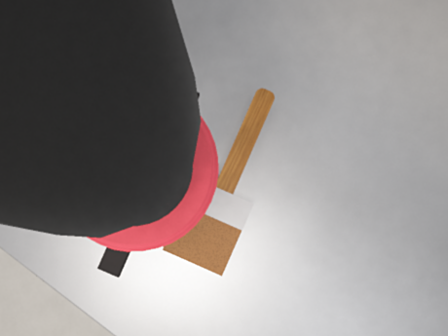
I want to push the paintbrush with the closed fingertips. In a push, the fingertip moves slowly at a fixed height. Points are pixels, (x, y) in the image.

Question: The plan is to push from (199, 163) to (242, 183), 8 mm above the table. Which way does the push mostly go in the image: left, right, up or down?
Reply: right

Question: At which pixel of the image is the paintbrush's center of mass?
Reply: (220, 197)

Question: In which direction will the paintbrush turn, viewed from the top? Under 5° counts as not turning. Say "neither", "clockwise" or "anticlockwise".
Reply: clockwise
